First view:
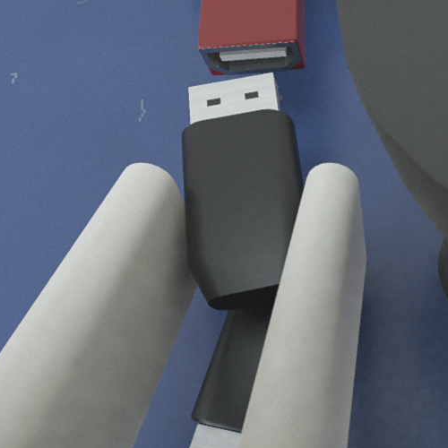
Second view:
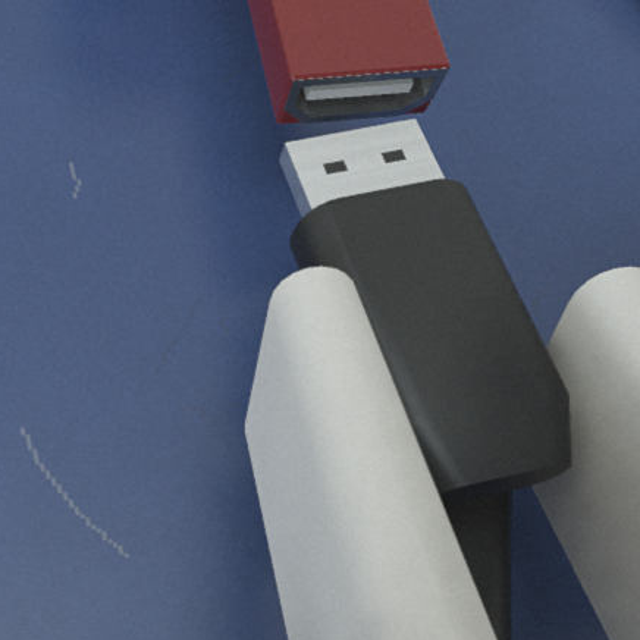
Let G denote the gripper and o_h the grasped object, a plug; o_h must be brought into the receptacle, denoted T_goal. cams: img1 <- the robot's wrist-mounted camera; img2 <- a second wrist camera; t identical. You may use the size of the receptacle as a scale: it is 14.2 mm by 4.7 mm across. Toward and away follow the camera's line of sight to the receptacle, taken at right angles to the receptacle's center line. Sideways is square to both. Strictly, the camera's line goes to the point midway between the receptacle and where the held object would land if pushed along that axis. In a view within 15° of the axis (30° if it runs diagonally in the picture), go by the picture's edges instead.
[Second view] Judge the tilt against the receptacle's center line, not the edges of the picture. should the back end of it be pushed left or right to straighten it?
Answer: left
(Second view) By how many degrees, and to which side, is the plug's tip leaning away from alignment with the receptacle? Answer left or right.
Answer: 7 degrees, left
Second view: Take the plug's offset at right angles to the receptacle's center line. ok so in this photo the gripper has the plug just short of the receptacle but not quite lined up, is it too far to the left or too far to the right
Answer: too far to the left
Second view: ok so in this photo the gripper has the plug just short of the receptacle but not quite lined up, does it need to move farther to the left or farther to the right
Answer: farther to the right
